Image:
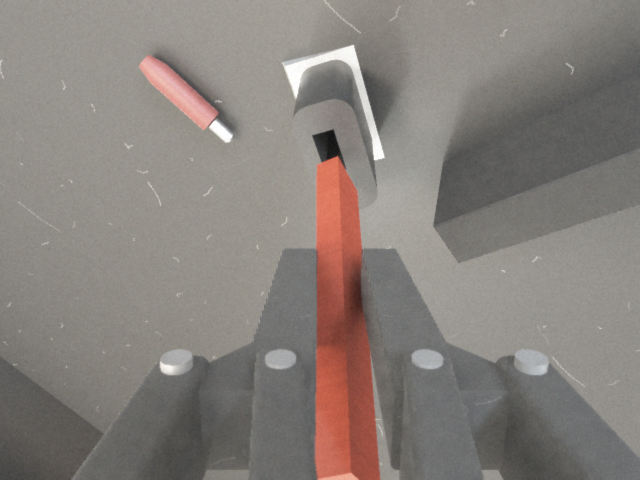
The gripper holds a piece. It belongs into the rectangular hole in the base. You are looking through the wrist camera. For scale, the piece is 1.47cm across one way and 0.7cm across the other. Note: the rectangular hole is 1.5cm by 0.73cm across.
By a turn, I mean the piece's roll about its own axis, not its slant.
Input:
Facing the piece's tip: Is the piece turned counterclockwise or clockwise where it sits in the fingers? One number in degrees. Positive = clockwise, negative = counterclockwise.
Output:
26

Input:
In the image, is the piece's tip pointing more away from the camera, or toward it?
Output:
Away

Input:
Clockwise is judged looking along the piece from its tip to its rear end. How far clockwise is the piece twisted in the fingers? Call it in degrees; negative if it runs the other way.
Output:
26
